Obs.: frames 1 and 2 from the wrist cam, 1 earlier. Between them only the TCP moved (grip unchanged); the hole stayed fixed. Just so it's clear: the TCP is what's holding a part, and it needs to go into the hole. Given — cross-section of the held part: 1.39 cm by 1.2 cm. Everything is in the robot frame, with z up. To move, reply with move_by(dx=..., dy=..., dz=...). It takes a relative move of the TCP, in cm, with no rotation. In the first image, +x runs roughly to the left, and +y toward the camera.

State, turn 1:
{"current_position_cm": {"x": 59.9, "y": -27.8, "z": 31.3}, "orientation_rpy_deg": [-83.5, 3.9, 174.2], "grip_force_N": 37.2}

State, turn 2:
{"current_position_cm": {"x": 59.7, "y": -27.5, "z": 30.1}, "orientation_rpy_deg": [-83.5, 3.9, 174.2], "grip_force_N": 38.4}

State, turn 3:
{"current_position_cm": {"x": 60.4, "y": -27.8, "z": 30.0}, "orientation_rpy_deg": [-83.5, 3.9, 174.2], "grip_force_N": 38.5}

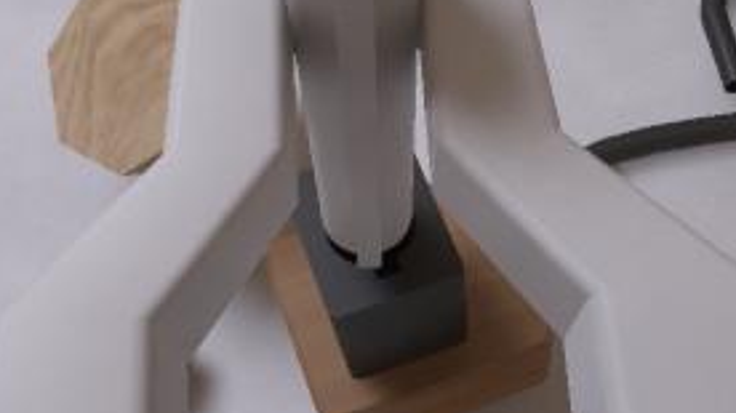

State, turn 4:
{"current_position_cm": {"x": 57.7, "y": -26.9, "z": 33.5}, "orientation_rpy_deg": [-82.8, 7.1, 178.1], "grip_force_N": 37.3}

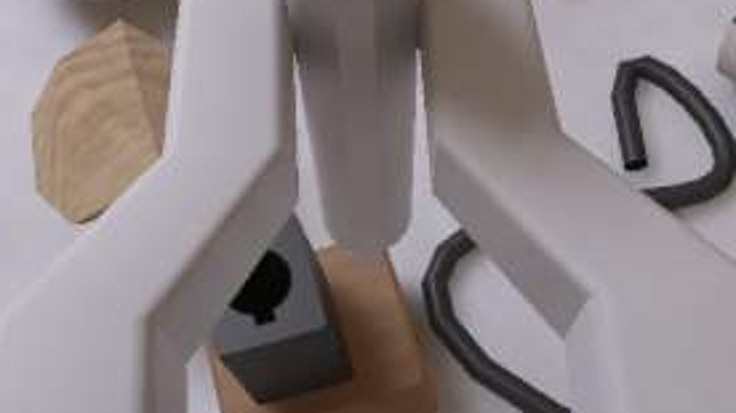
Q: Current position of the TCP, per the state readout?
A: {"x": 57.7, "y": -26.9, "z": 33.5}
